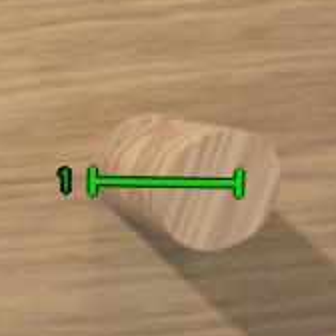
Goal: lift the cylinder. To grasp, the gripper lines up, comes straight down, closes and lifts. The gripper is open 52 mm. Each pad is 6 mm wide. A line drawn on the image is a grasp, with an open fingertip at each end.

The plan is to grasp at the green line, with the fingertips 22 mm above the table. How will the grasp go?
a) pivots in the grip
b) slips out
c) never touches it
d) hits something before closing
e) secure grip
e
